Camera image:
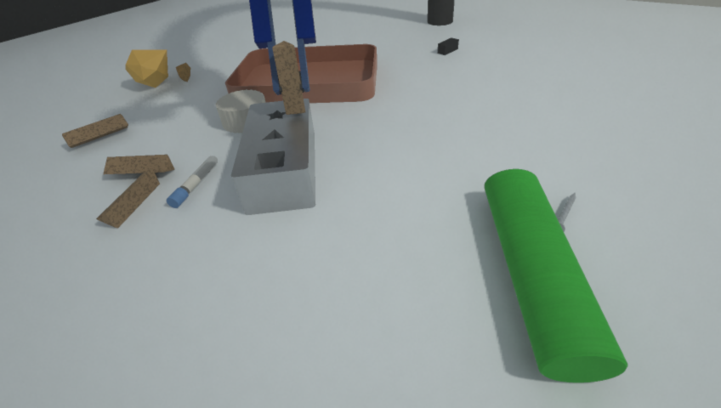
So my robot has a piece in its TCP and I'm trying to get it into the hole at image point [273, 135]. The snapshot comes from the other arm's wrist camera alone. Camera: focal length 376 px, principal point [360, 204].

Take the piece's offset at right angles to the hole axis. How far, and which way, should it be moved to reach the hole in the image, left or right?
24.6 mm left
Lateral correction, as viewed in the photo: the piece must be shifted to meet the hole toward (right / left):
Left
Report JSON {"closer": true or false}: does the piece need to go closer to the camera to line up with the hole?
{"closer": true}
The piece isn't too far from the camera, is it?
Yes, it is.
